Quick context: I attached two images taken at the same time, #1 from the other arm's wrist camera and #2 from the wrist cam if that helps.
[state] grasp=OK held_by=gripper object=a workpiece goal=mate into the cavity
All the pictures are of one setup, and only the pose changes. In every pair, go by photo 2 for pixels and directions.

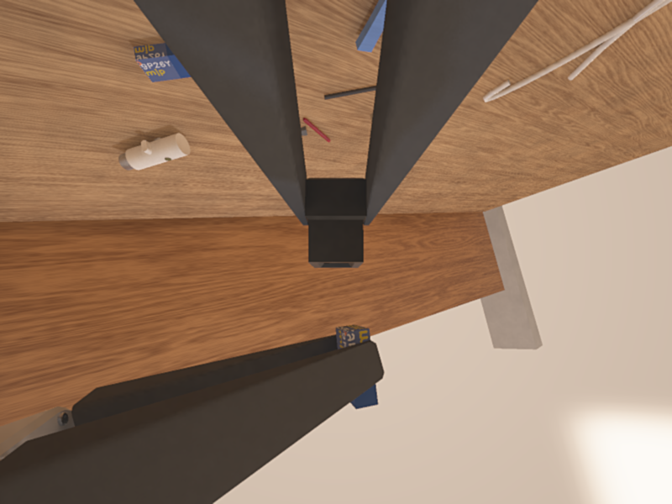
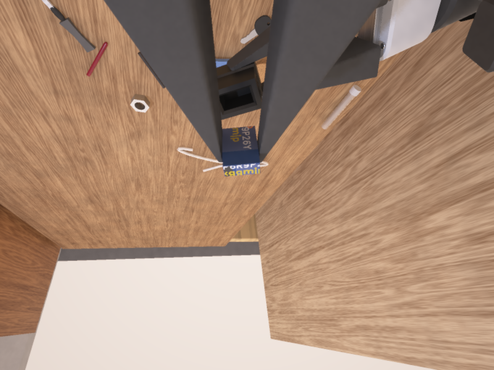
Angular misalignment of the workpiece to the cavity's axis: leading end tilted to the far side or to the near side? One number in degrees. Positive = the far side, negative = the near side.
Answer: -6
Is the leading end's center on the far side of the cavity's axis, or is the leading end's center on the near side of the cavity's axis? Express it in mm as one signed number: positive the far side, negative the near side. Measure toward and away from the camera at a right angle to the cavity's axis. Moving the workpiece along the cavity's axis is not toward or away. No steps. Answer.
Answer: 7.1
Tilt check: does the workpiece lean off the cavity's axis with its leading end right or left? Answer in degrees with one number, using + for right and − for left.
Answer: -3

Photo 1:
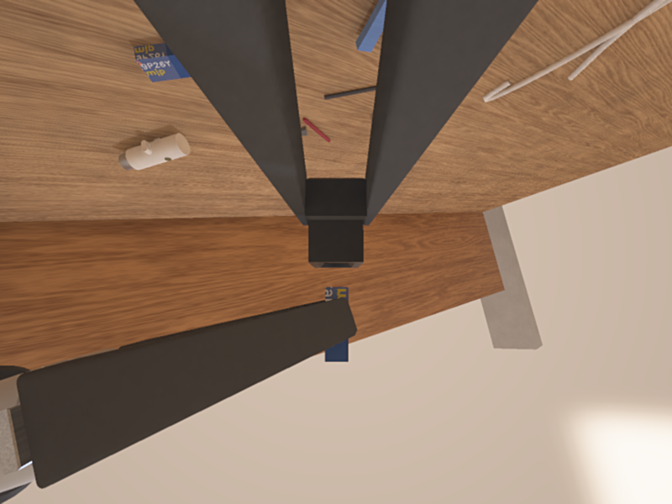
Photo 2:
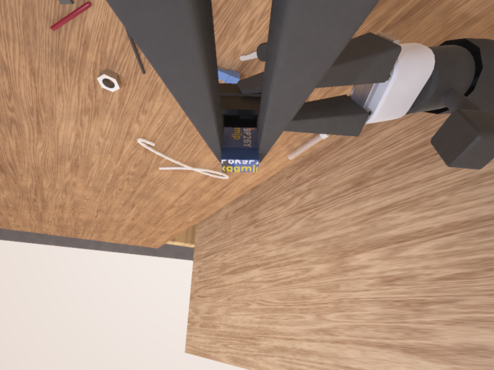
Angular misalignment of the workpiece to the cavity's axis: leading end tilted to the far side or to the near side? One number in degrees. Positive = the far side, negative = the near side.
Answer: 0
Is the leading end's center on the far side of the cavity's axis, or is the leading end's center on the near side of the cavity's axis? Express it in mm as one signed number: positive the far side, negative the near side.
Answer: 0.4
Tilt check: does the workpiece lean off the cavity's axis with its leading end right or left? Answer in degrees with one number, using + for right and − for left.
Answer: 0

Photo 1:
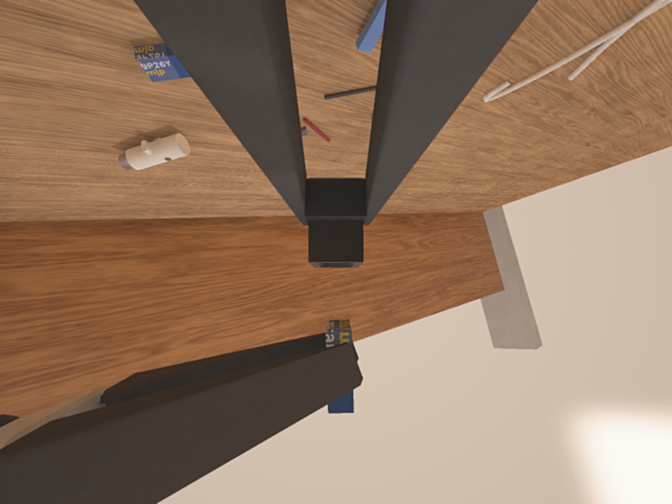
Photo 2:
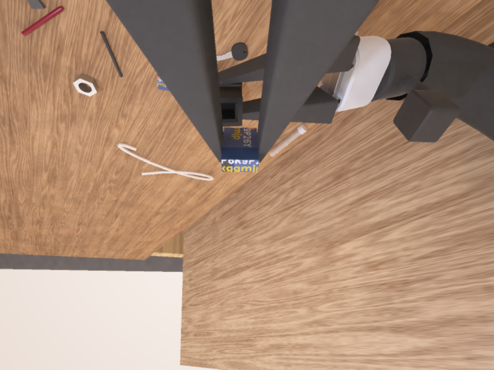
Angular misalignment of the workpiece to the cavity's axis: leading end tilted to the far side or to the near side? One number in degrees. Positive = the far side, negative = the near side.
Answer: -1
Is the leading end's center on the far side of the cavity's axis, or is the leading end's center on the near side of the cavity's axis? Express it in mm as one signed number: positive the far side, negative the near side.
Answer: 2.2
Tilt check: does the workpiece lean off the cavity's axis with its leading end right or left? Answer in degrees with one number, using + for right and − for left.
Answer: 6

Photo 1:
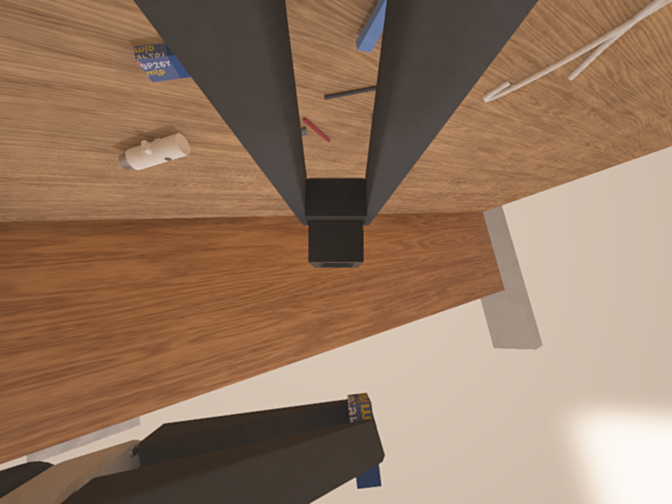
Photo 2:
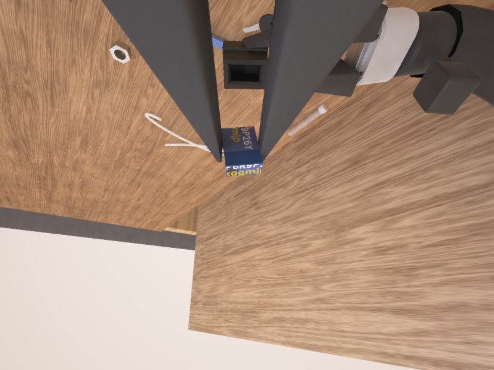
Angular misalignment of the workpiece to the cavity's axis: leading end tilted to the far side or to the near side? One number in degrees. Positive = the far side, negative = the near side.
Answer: -6
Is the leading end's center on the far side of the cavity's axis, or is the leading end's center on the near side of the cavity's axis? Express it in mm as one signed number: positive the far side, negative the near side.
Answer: 11.0
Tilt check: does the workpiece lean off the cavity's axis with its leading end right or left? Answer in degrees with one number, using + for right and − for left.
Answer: -8

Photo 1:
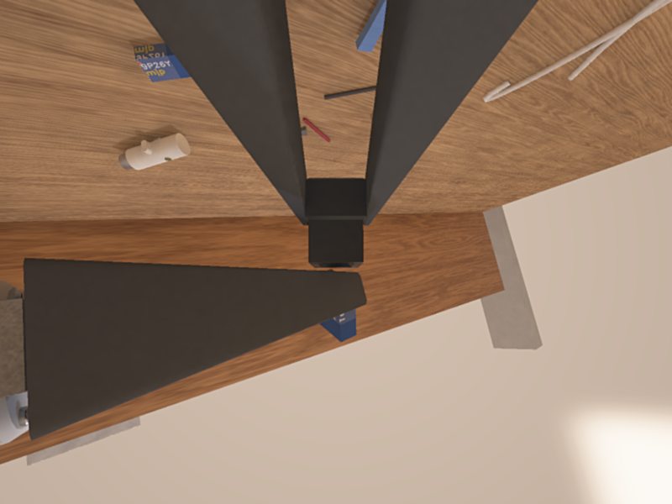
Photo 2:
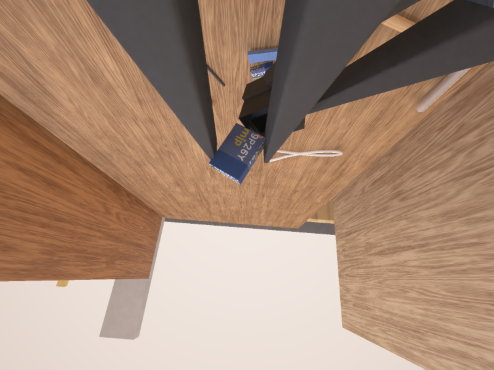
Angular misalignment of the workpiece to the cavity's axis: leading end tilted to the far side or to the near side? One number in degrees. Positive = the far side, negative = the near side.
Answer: -20
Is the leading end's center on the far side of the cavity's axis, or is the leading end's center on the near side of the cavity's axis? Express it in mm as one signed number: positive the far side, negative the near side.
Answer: 8.0
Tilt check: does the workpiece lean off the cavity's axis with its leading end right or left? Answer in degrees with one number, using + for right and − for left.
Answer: 18

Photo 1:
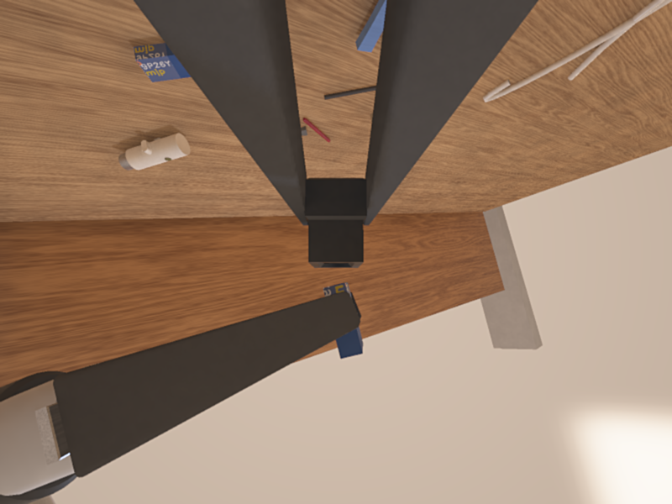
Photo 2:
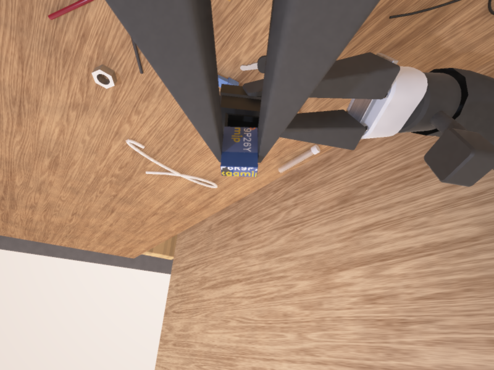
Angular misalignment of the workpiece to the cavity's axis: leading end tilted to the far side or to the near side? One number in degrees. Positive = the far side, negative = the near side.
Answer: -14
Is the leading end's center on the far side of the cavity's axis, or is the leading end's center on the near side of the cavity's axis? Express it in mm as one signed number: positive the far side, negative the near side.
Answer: -0.4
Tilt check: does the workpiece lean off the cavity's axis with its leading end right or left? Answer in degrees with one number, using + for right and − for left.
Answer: 2
